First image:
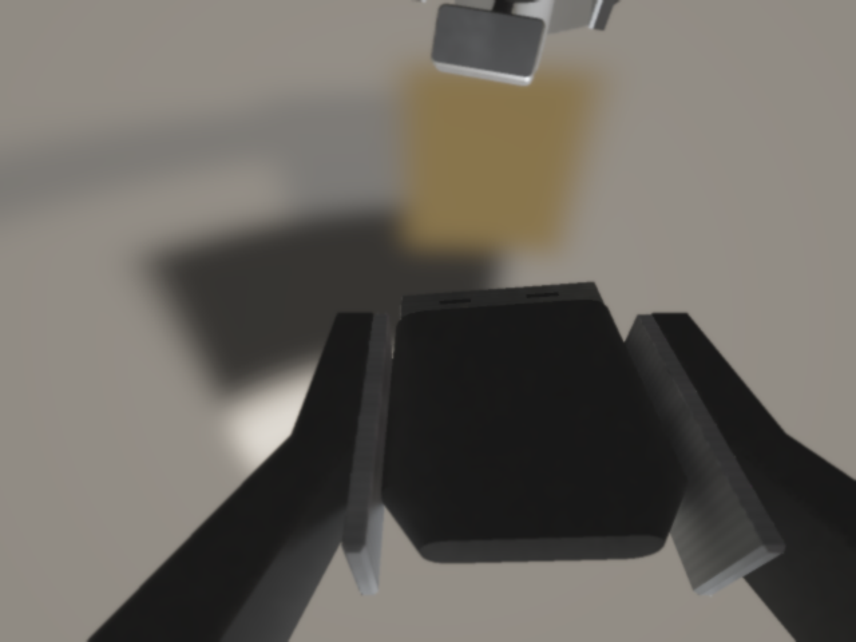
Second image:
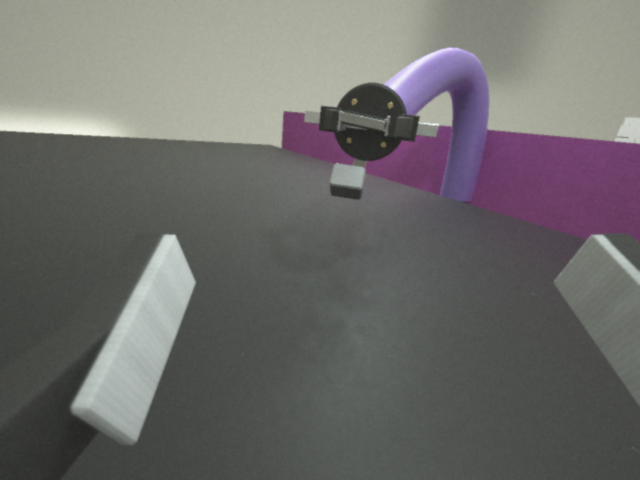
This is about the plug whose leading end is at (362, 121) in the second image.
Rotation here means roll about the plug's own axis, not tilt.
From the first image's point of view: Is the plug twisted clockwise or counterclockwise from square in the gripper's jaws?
Counterclockwise
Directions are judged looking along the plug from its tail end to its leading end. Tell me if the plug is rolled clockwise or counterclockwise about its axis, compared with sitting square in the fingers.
Counterclockwise
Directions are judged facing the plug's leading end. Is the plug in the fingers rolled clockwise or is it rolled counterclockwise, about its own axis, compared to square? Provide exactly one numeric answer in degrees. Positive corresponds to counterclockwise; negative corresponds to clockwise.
-6
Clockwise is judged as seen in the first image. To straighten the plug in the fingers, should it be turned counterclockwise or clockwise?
Clockwise
